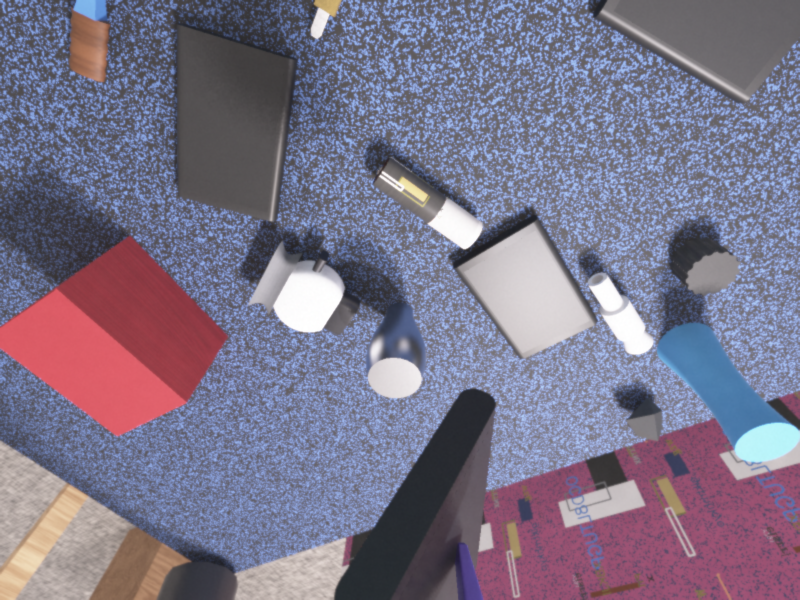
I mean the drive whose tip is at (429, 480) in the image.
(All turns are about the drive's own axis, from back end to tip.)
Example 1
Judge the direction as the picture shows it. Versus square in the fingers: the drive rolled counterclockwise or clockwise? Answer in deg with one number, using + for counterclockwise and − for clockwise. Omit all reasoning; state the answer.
-31
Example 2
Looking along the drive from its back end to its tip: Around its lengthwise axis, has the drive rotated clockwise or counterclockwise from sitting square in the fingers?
counterclockwise
